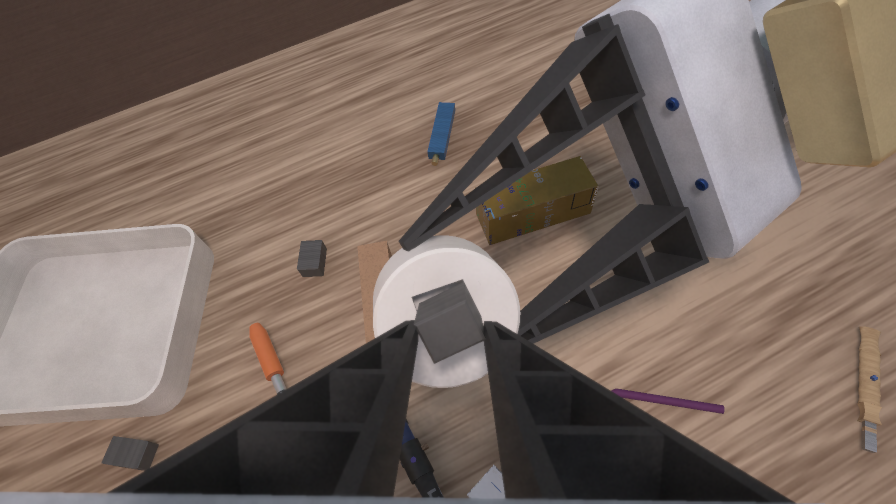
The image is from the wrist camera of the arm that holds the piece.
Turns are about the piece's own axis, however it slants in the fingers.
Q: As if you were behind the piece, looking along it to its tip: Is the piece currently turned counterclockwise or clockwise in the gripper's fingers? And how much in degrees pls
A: Counterclockwise, 27°
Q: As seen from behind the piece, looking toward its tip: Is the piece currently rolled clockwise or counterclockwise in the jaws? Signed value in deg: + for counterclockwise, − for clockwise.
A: +27
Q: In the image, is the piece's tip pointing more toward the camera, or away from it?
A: Away
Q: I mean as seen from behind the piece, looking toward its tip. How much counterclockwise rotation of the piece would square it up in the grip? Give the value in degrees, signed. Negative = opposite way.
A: -27
